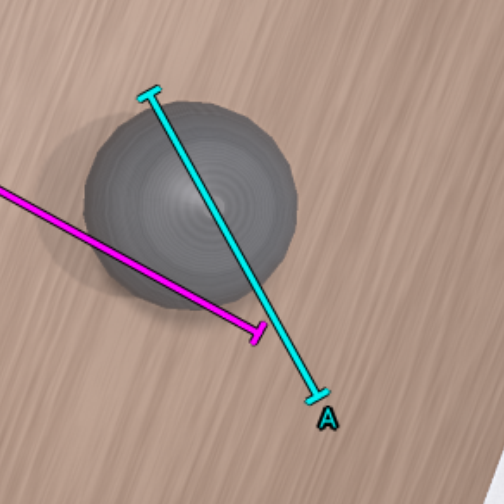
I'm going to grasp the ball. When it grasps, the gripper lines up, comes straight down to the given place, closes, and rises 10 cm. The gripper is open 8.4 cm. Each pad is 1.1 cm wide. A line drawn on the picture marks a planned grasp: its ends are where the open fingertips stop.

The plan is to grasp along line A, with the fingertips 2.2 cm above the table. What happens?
It's held firmly, and lifts cleanly.
